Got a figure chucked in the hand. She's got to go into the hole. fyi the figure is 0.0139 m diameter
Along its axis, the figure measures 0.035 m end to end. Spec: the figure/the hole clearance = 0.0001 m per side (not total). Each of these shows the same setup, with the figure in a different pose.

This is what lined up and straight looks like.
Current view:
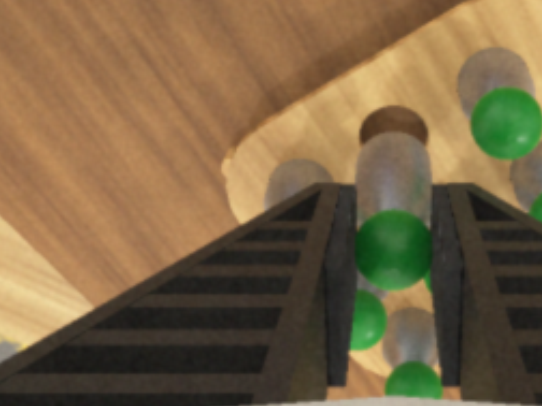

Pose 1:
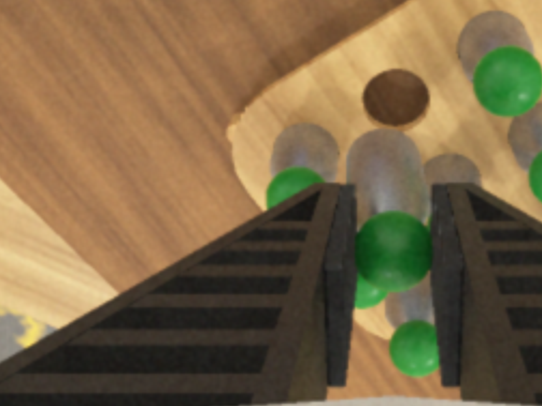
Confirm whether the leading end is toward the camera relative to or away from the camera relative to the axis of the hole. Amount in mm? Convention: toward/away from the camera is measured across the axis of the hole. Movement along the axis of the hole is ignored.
3.6 mm away
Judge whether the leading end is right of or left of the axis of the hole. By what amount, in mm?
3.0 mm left
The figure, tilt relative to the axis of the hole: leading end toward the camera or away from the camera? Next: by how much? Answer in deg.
2° toward
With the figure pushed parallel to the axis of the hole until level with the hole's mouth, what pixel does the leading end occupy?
[382, 118]

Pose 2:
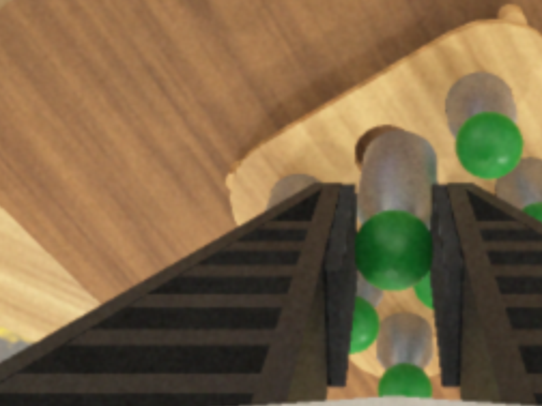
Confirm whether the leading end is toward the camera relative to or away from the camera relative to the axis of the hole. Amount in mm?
8.0 mm toward
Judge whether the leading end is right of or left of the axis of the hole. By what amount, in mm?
2.8 mm right
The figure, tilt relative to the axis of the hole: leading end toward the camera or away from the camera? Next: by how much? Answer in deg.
1° toward
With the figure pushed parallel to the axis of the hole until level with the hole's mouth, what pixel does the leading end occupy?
[400, 121]

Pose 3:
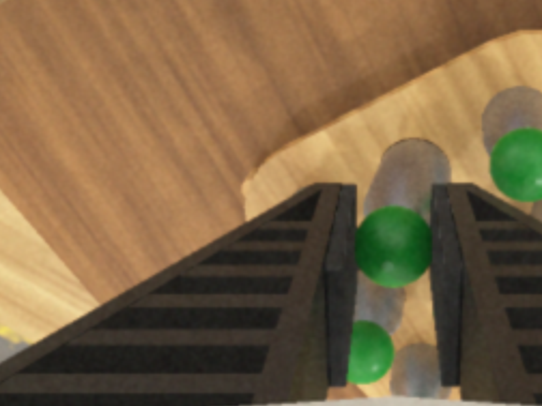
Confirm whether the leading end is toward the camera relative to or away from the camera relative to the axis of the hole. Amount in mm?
2.8 mm toward
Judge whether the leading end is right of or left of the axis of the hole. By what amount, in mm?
0.2 mm right
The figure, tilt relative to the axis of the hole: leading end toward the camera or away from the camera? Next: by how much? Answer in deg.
2° away
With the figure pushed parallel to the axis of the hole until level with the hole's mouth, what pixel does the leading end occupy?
[417, 157]

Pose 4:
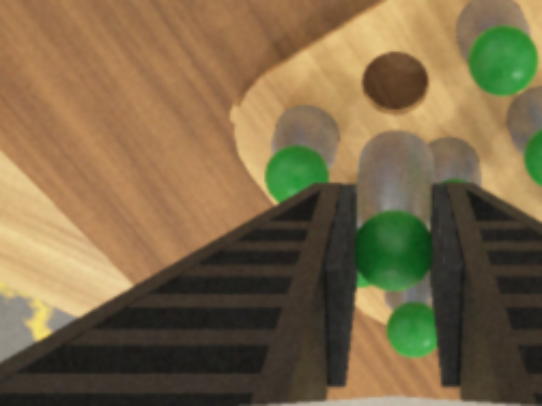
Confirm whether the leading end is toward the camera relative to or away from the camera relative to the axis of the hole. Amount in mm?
6.6 mm away
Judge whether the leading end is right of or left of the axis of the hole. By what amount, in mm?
0.1 mm right
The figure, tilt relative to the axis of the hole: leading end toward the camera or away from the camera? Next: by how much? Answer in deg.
1° toward
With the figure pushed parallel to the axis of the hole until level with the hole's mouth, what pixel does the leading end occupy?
[396, 113]
